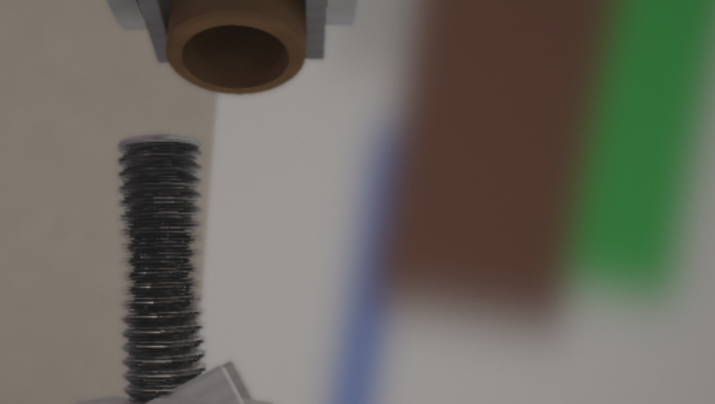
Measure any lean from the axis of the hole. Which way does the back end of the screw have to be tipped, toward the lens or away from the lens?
Toward the lens

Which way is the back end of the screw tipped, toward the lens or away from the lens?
Away from the lens

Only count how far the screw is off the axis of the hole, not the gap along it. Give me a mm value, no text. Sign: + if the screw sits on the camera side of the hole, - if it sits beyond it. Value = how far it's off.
-12.5

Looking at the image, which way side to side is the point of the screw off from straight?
Left

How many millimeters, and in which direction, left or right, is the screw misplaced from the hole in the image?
7.2 mm, left

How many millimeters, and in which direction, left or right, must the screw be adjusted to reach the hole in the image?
7.2 mm, right
